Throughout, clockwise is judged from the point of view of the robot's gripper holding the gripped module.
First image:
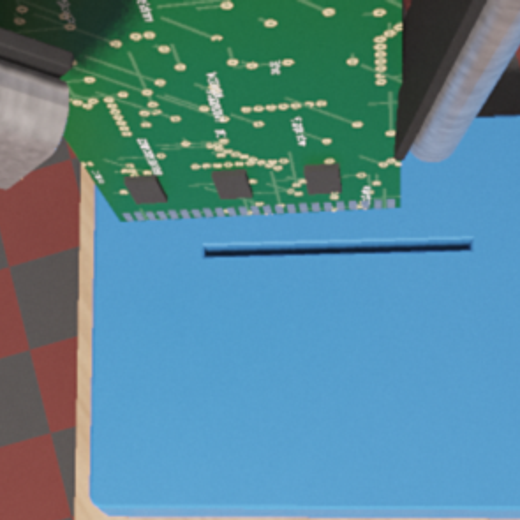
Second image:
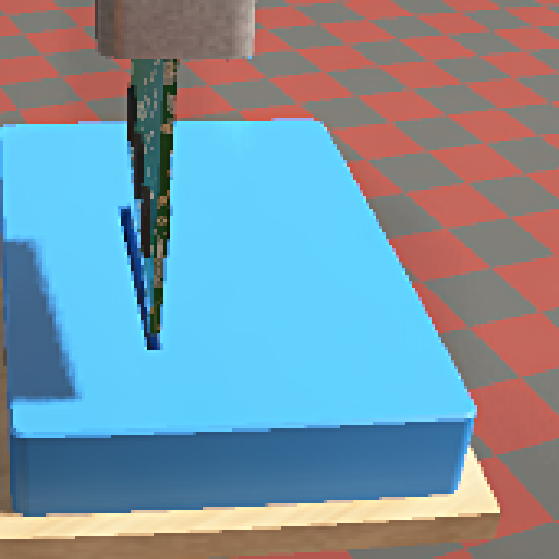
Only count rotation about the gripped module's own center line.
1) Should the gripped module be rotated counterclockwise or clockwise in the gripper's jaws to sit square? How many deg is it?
1° clockwise
